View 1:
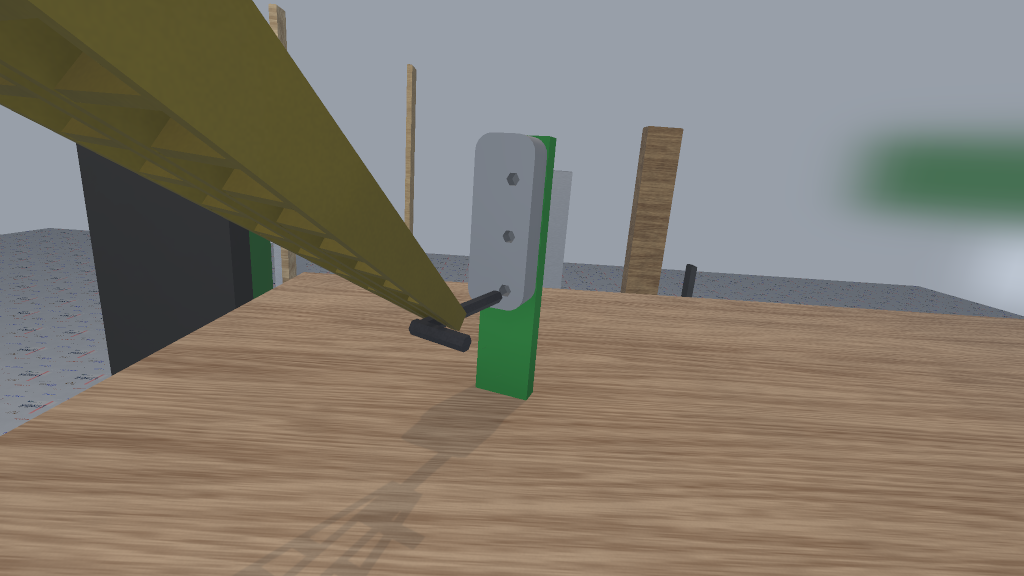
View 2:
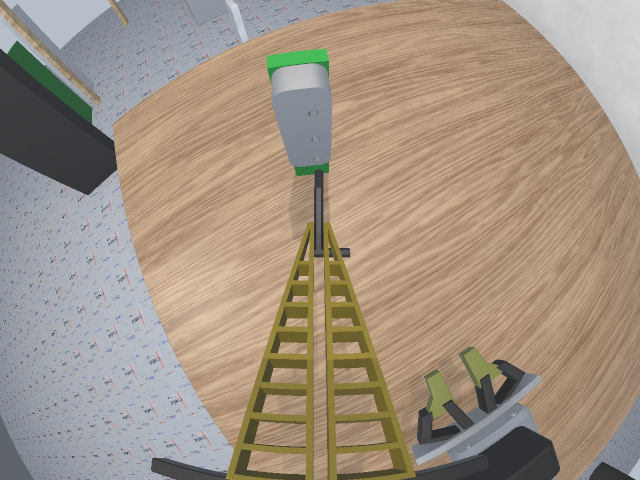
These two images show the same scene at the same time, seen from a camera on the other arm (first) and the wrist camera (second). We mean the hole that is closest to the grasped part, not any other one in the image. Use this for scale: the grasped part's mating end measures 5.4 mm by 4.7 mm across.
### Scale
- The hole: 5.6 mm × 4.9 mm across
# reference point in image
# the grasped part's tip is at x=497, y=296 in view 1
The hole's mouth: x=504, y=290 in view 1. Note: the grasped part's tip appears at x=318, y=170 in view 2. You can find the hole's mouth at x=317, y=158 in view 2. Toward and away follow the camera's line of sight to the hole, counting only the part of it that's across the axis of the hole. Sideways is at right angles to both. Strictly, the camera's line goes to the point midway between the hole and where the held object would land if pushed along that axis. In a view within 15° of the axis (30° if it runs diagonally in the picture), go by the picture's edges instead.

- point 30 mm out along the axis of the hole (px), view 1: x=473, y=308
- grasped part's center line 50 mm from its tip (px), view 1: x=419, y=329
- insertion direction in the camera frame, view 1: [0.38, -0.20, 0.90]
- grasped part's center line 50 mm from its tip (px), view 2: x=318, y=253
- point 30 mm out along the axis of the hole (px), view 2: x=322, y=204
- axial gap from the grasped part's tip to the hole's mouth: 8 mm
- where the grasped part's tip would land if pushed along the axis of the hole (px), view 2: x=317, y=159
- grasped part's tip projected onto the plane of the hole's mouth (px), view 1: x=504, y=291
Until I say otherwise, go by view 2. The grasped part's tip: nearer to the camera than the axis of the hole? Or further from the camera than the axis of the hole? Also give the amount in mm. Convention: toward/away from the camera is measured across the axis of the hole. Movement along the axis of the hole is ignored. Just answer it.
further, 1 mm
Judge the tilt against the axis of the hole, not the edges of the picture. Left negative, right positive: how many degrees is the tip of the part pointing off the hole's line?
6°
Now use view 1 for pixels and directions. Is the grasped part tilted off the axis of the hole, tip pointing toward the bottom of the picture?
yes
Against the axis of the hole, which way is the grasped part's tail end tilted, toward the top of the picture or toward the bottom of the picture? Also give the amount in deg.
up, 4°
